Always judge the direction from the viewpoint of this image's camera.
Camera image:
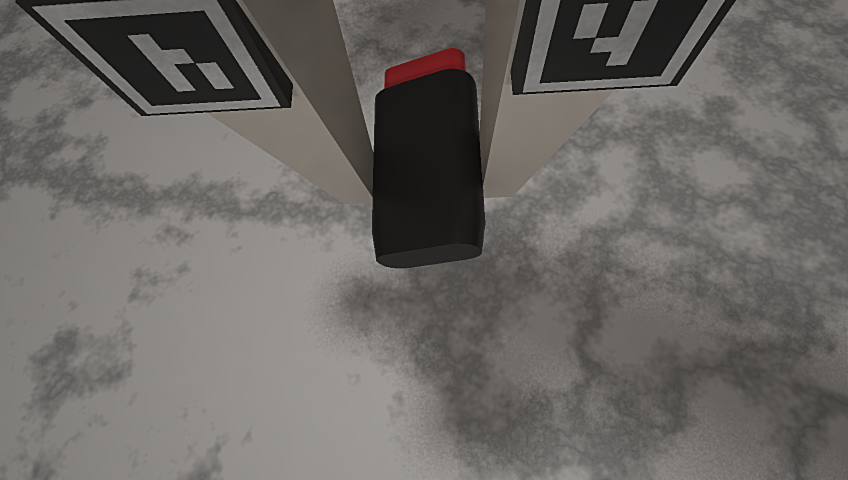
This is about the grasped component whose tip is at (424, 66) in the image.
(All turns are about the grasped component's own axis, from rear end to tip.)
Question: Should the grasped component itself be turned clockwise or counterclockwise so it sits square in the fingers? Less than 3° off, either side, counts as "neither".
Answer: clockwise
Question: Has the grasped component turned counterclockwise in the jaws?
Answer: yes
